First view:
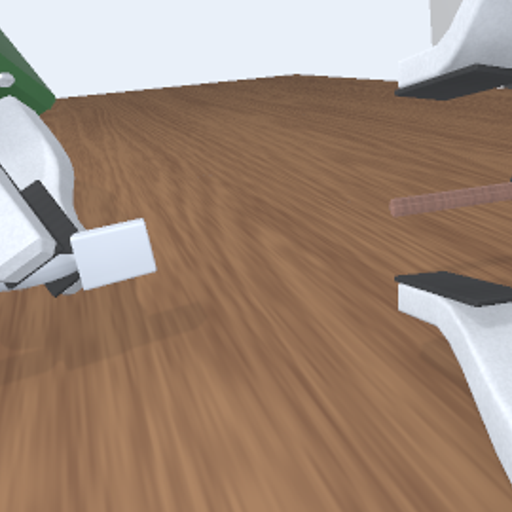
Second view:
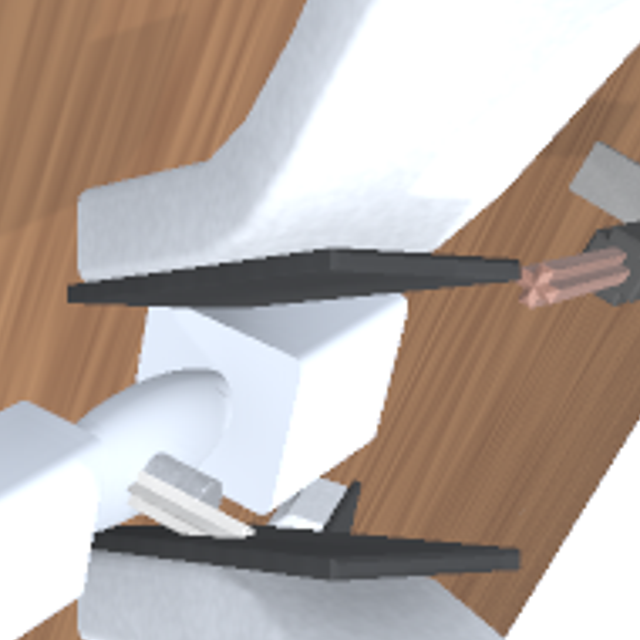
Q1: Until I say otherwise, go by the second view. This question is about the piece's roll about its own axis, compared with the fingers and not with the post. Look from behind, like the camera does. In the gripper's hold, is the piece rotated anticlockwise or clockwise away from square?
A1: It's rotated clockwise by 25 degrees.

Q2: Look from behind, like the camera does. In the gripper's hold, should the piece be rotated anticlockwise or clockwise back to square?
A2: It should be rotated anticlockwise by 25 degrees.

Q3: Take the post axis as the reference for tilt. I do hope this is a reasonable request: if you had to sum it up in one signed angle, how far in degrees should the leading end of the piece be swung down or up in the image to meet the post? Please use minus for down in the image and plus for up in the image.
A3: -10°

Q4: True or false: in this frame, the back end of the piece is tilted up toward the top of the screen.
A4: False

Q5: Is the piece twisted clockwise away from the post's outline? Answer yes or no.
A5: No

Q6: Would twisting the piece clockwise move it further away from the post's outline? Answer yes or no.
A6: No

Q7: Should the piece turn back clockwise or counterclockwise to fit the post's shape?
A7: clockwise

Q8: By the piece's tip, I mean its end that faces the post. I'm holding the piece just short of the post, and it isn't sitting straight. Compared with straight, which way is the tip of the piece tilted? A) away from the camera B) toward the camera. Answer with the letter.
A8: B

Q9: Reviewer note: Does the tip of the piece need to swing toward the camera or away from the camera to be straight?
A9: The tip needs to swing 12° away from the camera.
